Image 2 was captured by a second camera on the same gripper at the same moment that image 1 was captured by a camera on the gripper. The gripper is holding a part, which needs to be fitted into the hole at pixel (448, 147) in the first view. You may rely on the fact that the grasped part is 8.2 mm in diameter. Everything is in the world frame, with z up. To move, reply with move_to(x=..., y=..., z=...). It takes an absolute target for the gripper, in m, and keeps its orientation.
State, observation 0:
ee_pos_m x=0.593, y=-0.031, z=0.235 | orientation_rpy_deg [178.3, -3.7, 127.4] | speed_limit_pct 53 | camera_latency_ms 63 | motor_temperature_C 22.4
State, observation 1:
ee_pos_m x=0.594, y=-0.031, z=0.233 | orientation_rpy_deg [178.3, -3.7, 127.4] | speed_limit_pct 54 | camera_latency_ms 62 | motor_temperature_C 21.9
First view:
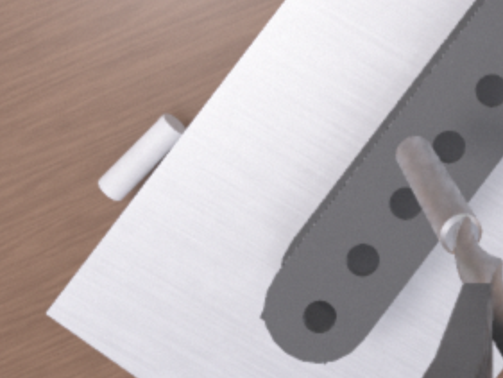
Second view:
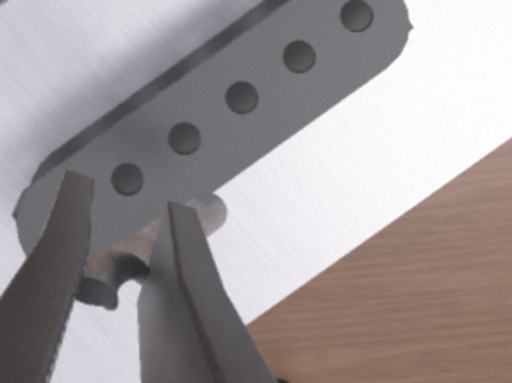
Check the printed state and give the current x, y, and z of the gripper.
x=0.594, y=-0.031, z=0.233
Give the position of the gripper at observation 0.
x=0.593, y=-0.031, z=0.235
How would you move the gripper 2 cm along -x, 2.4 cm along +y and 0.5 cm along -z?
move_to(x=0.574, y=-0.007, z=0.228)
